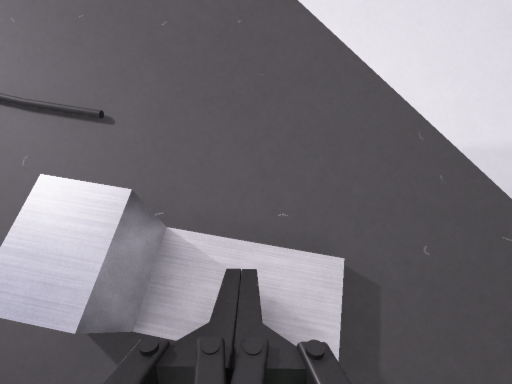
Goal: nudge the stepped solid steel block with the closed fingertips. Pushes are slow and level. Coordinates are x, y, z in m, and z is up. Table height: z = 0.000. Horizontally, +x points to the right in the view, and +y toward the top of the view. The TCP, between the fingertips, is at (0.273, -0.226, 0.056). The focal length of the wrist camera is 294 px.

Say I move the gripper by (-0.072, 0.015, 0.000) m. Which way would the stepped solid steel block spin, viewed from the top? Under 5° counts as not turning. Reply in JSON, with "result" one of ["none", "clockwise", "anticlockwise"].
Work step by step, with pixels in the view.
The push goes from (241, 288) to (59, 247).
In the view, it goes mostly left.
The center of mass is at (145, 272). Projected to the push's height, it's at (115, 257).
The push's line passes through the center of mass.
Pushing left, through the center of mass, slides it with almost no turn.
Answer: {"result": "none"}
